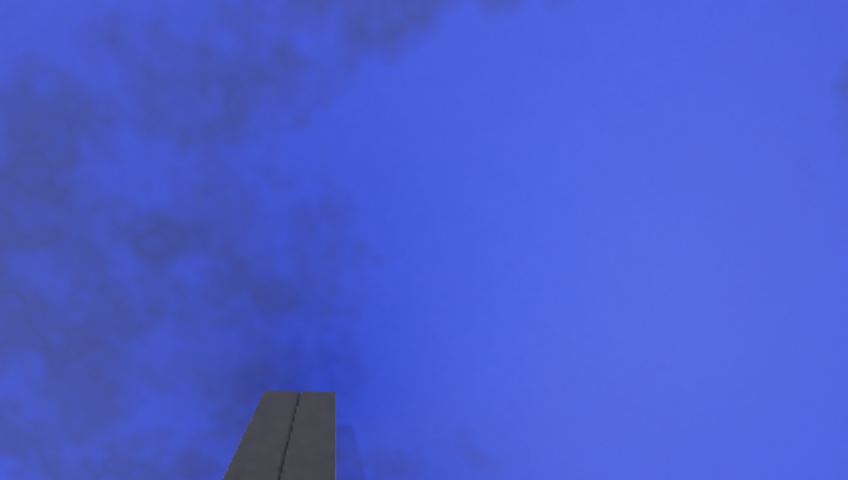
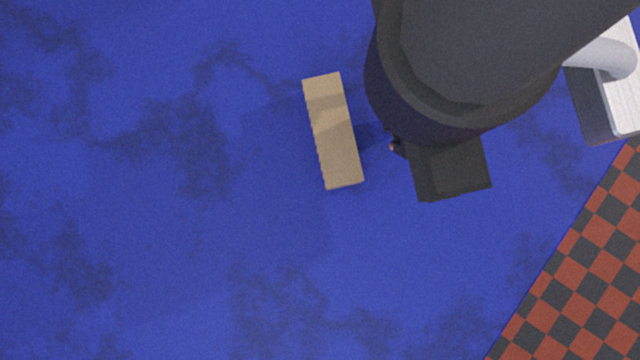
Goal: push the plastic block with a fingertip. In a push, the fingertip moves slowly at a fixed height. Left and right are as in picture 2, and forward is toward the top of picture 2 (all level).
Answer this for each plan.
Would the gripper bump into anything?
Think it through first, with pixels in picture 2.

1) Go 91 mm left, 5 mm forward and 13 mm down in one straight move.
Path of the gripper's tip: [398, 119] to [268, 115]
Height above the table: 13 mm to 0 mm
After 24 mm, a finger hits the plastic block at [348, 113].
Answer: Yes
